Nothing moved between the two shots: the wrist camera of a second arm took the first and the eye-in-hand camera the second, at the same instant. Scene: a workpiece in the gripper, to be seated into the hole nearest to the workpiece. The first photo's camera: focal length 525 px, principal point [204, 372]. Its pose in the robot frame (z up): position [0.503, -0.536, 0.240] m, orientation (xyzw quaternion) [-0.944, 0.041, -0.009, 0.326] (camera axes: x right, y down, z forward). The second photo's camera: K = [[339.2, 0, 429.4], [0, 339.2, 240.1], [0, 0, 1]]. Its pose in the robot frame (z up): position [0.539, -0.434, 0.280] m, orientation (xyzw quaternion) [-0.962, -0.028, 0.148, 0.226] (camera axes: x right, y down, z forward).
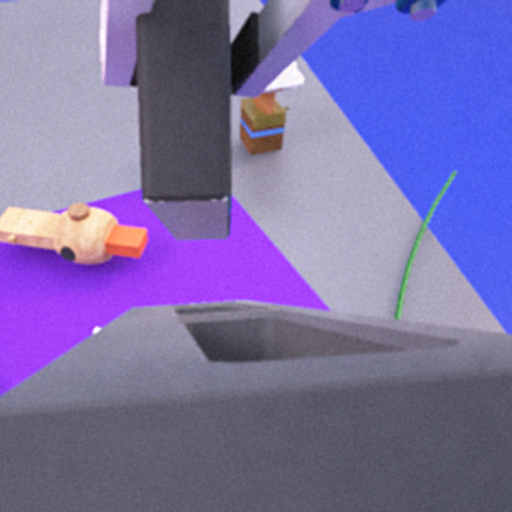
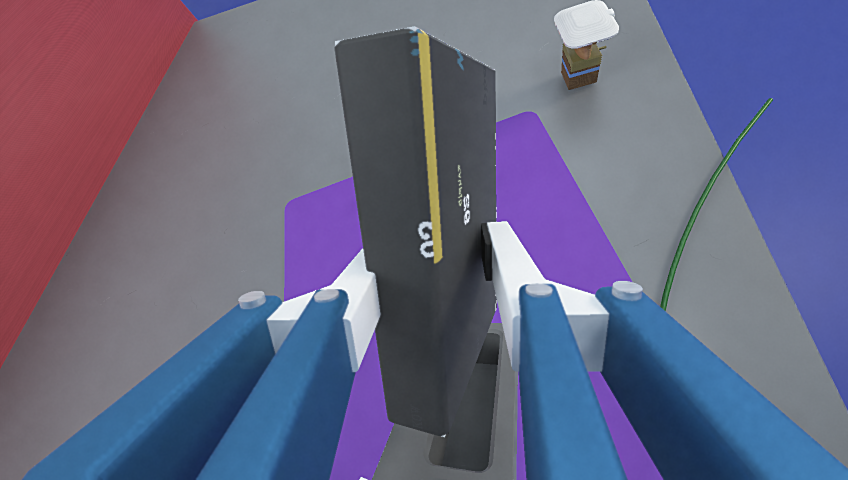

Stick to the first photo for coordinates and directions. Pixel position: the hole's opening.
[209, 306]

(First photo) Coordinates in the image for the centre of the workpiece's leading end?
[195, 225]

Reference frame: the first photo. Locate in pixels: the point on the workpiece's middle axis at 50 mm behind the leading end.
[191, 27]

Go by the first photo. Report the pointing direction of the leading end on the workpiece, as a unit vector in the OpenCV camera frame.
[0.02, 0.99, 0.14]

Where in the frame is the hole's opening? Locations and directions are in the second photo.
[471, 381]

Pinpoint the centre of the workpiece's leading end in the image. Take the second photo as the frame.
[453, 352]

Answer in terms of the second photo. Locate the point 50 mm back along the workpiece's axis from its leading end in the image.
[446, 222]

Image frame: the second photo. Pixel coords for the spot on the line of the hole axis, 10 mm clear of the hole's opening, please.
[469, 362]

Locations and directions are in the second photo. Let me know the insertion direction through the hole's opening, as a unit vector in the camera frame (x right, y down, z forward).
[0.12, 0.93, 0.34]

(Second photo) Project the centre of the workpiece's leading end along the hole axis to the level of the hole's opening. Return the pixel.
[459, 399]

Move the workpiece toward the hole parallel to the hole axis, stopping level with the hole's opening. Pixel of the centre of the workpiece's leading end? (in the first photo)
[201, 308]

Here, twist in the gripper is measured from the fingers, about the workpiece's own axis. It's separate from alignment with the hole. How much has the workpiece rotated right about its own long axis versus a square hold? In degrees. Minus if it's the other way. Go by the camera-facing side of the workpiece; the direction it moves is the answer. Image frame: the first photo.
-17

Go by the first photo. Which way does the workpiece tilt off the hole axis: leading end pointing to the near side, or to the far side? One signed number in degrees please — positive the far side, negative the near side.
-2

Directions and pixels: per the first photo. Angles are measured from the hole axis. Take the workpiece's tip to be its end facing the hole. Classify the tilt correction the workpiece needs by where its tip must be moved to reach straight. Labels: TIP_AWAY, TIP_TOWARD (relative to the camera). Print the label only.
TIP_AWAY

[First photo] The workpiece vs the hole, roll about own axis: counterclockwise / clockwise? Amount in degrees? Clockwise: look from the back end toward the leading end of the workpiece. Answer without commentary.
Clockwise, 7 degrees

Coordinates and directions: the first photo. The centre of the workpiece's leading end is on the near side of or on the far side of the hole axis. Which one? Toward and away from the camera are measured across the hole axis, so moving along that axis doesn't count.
Near side

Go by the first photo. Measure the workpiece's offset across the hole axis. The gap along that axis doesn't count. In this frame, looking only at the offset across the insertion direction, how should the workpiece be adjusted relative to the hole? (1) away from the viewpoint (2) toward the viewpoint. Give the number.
1

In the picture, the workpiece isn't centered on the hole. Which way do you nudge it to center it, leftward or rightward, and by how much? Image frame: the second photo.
Rightward, 6 mm

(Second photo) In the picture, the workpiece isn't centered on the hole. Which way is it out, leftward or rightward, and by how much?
Leftward, 6 mm
